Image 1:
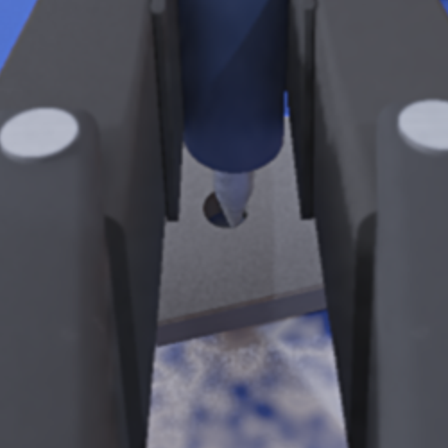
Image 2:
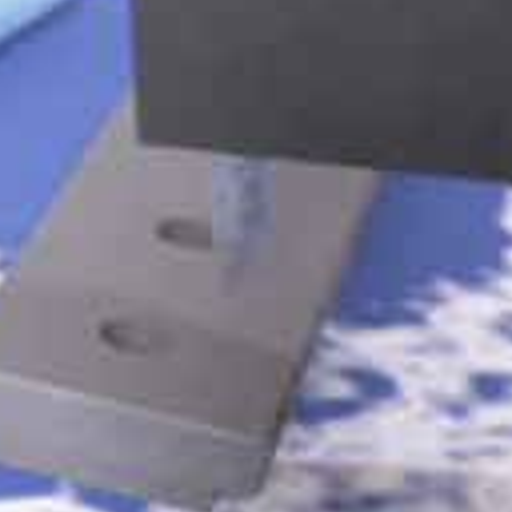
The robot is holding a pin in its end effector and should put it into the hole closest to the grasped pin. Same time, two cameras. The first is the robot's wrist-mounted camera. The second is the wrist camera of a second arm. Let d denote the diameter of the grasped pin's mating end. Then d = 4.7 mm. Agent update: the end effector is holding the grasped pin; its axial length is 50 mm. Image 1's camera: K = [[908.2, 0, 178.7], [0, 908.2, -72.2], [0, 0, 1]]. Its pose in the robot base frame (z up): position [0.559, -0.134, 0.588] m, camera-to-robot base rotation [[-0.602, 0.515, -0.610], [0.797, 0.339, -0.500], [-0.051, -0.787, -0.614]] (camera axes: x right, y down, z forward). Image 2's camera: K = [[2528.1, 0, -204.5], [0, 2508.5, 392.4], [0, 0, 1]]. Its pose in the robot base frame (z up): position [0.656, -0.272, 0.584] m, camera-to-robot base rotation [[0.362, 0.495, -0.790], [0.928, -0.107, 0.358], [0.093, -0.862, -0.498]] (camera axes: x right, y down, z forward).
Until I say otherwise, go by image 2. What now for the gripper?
Swing the pin's rear end 5 degrees right and 3 degrees toward the camera, pivoting on its bottom. Shift the pin 6.5 mm left and 1.5 mm away from the camera. Then guide it straight in.
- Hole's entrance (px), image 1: [226, 208]
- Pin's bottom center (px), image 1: [233, 226]
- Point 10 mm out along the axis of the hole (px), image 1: [224, 157]
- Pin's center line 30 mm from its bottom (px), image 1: [233, 22]
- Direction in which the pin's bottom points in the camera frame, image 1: [0.03, 0.84, 0.54]
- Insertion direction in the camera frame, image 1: [0.05, 0.79, 0.61]
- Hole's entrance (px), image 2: [136, 336]
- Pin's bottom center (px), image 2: [229, 292]
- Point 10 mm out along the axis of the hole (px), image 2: [156, 224]
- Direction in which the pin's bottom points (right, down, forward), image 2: [-0.02, 0.90, 0.44]
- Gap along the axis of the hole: 6.0 mm
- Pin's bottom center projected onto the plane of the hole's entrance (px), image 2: [216, 359]
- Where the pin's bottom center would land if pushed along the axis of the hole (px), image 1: [234, 255]
